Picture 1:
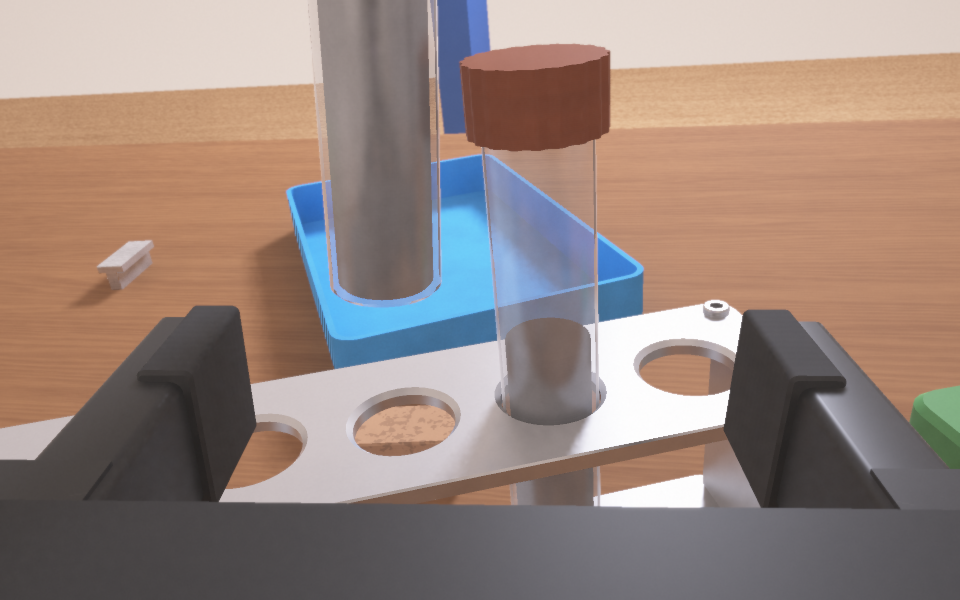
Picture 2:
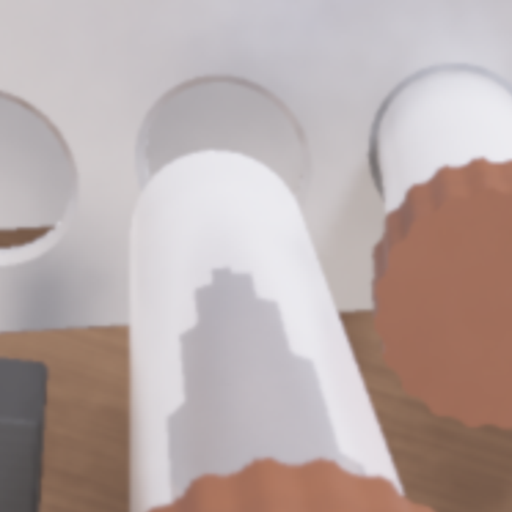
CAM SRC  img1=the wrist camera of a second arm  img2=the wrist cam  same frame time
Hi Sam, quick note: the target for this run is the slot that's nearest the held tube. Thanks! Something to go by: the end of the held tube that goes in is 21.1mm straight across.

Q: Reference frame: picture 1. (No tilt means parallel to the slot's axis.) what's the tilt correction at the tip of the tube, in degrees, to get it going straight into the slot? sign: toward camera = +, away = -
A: -2°
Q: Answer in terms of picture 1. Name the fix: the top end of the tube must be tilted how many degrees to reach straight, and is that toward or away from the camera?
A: 2 degrees toward the camera
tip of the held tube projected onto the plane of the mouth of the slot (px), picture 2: [230, 172]
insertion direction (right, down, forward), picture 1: [0.08, 0.89, 0.45]
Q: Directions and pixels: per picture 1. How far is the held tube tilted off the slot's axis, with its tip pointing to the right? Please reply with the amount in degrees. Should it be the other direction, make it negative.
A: -6
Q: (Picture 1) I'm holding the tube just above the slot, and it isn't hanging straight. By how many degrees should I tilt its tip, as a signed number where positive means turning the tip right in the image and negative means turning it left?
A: 6°
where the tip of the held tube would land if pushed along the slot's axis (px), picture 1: [407, 421]
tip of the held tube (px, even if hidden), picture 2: [218, 236]
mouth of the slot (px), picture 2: [223, 165]
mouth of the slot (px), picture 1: [403, 419]
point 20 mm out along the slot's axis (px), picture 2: [216, 203]
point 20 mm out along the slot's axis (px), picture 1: [390, 337]
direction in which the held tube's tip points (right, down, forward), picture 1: [-0.01, 0.92, 0.40]
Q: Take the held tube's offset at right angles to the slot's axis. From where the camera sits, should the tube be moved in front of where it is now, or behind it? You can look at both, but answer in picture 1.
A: behind
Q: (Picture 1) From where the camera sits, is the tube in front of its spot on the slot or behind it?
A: in front
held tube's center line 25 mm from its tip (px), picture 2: [228, 290]
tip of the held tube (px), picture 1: [386, 287]
